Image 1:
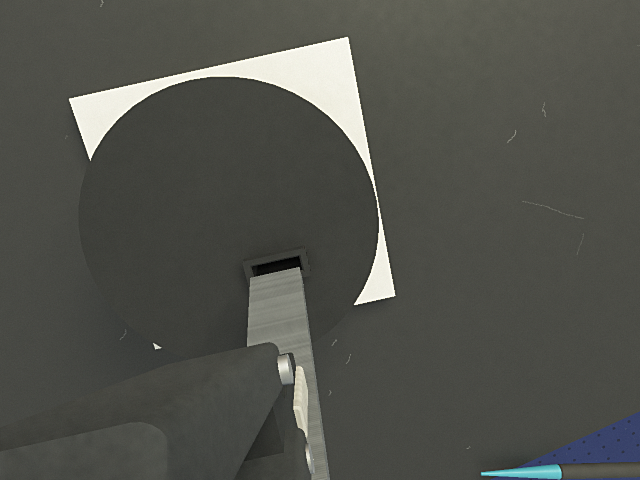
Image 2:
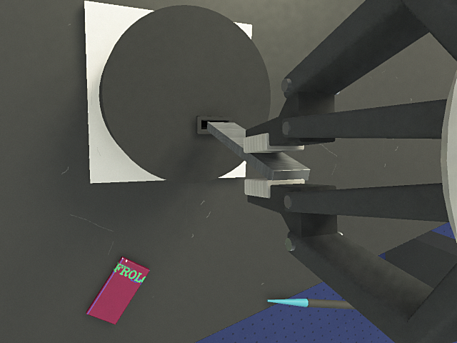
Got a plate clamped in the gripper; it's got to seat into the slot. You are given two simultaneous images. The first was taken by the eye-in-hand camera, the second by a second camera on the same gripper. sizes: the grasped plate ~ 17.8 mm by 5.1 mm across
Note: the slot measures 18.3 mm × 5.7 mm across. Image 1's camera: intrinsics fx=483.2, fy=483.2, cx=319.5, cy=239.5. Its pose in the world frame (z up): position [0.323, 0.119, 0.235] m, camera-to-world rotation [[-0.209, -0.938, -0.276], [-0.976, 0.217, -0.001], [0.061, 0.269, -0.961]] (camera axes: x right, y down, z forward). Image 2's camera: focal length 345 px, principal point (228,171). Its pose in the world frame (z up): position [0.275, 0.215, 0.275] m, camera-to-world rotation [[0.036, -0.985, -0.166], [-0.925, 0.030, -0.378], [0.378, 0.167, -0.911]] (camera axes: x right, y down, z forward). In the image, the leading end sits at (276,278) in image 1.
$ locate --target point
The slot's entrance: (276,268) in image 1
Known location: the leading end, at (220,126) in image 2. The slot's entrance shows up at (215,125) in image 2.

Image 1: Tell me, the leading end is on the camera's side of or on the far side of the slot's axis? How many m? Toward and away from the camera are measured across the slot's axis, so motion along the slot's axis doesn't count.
0.000 m
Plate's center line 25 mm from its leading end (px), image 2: (235,137)

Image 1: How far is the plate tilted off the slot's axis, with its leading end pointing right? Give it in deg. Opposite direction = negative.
-4

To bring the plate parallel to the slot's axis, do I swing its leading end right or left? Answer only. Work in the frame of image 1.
Right
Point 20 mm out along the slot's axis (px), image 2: (226,126)
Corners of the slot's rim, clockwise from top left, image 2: (201,120), (228,121), (227,129), (201,129)
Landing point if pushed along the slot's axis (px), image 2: (215,125)
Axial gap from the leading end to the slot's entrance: 0.010 m
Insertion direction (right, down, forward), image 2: [-0.38, -0.17, 0.91]
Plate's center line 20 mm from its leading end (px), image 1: (277,310)
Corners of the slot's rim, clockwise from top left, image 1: (251,267), (299,256), (302,270), (254,281)
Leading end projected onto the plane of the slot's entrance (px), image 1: (277,269)
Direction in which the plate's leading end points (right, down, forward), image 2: [-0.37, -0.36, 0.86]

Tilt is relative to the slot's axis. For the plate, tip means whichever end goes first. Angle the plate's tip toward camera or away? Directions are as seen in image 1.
away
